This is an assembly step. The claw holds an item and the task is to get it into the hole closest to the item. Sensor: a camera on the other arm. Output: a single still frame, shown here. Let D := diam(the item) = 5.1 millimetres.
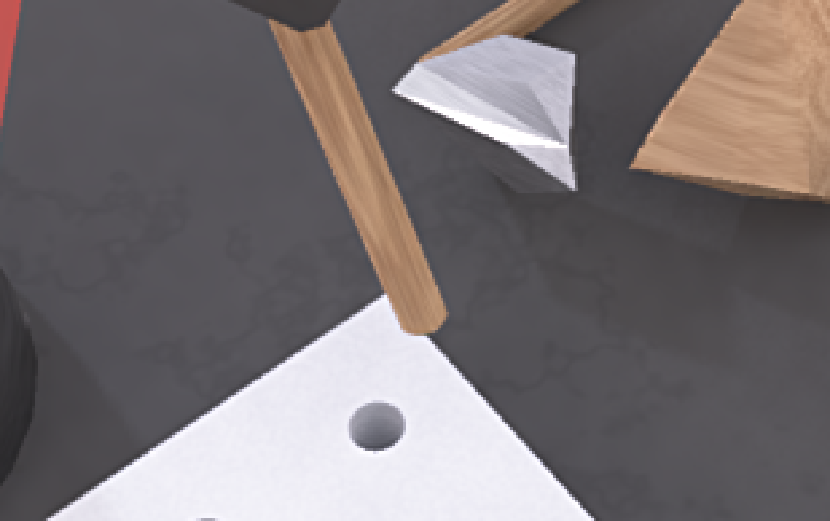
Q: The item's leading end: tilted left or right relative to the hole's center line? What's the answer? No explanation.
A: Right
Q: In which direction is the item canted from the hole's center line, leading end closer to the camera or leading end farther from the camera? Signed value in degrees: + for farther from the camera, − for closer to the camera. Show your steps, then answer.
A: If it were straight, the item would be seen about 33° from end-on
It's seen about 56° from end-on
Its back end leans 56 - 33 = 23° farther from the camera, so its leading end points closer to the camera
Final answer: -23
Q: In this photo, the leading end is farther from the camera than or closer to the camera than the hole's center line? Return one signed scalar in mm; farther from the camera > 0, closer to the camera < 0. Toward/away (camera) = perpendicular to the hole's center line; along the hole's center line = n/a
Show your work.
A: Leading end at [425, 324], hole at [376, 426]
Gap along the axis ≈ 15.3 mm
Pushed straight in, it lands at [440, 397]
Its miss has a component of 13.8 px farther from the camera
Scale that way ≈ 7.7 px/mm
Offset = 13.8 / 7.7 = 1.8 mm
Final answer: 1.8
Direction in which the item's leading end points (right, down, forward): [0.25, 0.69, 0.68]
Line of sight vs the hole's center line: 30°
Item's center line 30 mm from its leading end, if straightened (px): [387, 142]
